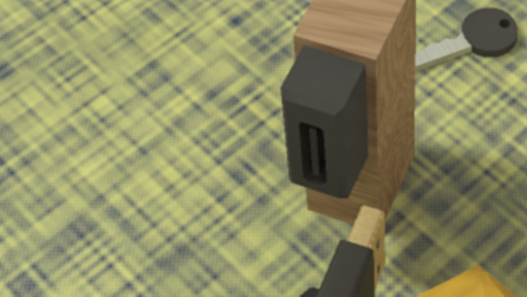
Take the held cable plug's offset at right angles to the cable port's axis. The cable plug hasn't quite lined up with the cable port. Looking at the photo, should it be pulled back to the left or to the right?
It should be pulled back to the left.
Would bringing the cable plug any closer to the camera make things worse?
No
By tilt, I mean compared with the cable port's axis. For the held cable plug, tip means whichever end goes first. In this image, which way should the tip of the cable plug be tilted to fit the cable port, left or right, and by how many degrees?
Right, 2 degrees
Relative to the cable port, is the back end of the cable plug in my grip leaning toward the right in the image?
Yes
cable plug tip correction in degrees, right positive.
2
